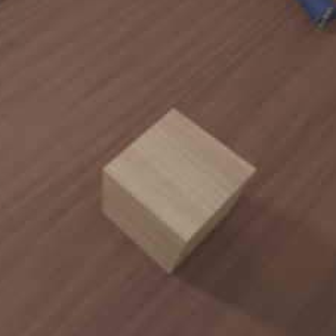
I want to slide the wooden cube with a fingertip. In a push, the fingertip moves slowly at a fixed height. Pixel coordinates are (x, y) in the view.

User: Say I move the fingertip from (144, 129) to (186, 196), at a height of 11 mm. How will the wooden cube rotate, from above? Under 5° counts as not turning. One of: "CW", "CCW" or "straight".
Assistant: CW
